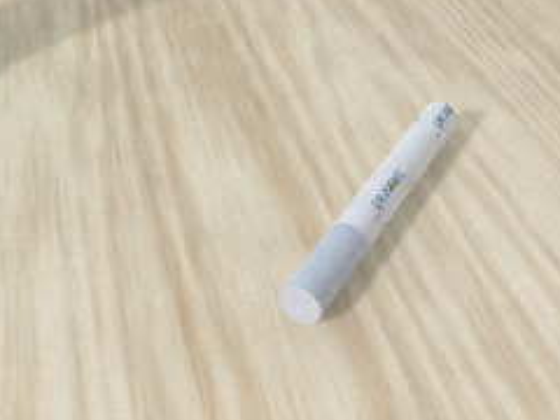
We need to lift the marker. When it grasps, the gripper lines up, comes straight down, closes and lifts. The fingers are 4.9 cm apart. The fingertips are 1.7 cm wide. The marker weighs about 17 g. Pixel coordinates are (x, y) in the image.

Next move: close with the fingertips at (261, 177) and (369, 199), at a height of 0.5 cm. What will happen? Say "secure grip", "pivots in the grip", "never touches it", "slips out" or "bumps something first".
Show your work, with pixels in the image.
Way in: a finger hits the marker at (371, 187).
Answer: bumps something first
